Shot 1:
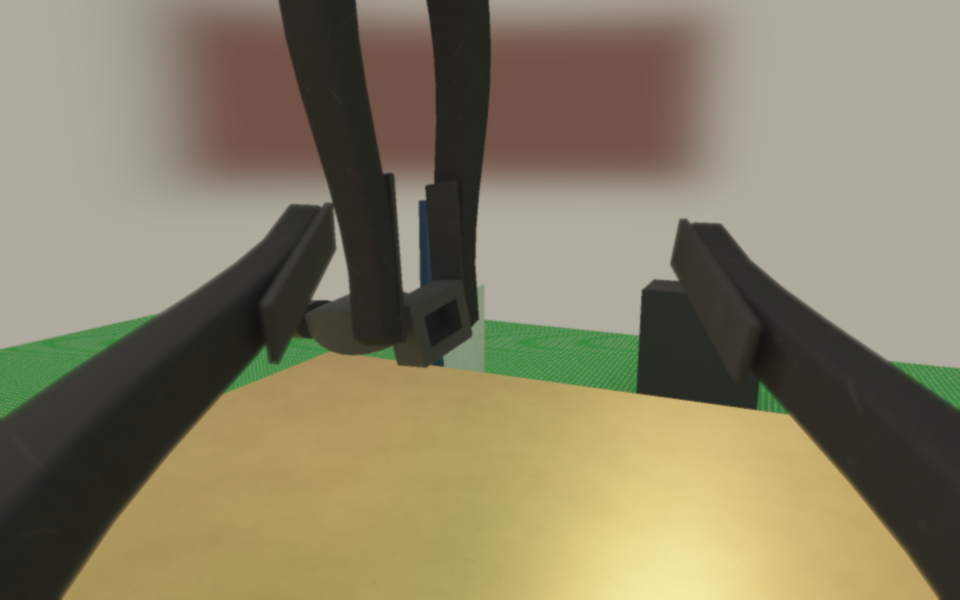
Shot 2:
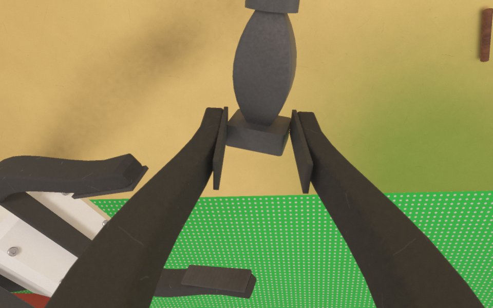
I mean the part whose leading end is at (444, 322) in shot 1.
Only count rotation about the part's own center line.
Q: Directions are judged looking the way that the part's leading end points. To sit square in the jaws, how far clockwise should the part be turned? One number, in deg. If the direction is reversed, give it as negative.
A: -15
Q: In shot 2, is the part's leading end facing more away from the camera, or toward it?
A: Away
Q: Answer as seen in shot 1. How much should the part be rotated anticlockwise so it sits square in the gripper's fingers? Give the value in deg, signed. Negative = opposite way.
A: -15
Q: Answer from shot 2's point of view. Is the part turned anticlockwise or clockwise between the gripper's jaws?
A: Clockwise
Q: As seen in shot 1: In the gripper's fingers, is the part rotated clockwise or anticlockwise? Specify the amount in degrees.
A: 15° anticlockwise
